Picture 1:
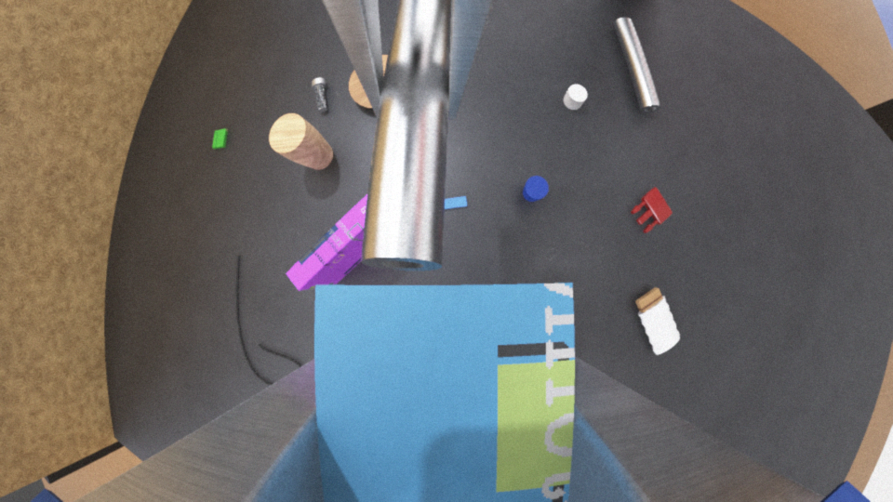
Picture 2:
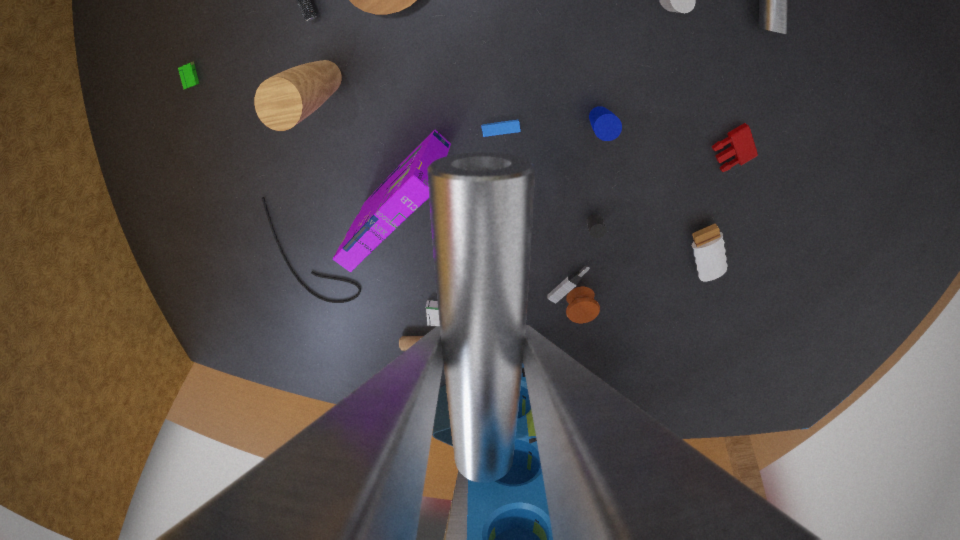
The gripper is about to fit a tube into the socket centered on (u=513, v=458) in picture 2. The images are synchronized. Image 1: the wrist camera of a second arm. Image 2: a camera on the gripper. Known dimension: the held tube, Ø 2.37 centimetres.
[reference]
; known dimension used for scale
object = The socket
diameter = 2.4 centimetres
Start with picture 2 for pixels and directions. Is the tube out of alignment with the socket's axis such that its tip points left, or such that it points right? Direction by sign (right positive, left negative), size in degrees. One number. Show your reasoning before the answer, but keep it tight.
Tip at x=483, y=457
50 mm back along its center line: x=483, y=375
If it were straight, that would be at x=475, y=376
The difference has a component of 7.3 px right
At about 3.21 px/mm, that's 7.3 / 3.21 = 2.3 mm
Its back end leans asin(2.3 / 50) = 3° that way, so its tip points left
=> -3
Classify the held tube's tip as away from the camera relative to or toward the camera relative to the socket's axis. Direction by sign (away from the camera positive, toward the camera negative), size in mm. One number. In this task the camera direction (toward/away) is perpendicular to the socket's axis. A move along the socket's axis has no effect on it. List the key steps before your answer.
Picture 2: tip at x=483, y=457, socket at x=513, y=458
Picture 1: tip at x=401, y=264, socket at x=444, y=303
Let g be the gap along the axis, d the offset away from picture 2's camera, and s the offset to the right in picture 2
s ≈ -12.5 mm
In picture 2 it looks 0.3 mm out along the axis: 0.51 g + 0.86 d + 0.06 s = 0.3
In picture 1 it looks 11.2 mm out along the axis: 1.0 g - 0.05 d = 11.2
Solving: g = 10.9 mm, d = -5.3 mm
=> -5.3
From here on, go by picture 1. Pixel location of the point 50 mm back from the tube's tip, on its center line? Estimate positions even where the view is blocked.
x=412, y=117
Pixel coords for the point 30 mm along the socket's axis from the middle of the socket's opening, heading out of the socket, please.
x=443, y=207
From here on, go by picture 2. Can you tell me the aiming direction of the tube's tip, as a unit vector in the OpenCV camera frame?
[0.01, 0.86, 0.51]
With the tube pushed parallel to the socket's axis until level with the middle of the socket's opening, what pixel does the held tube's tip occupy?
x=485, y=470
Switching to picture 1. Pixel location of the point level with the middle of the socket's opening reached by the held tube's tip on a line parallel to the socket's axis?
x=401, y=302
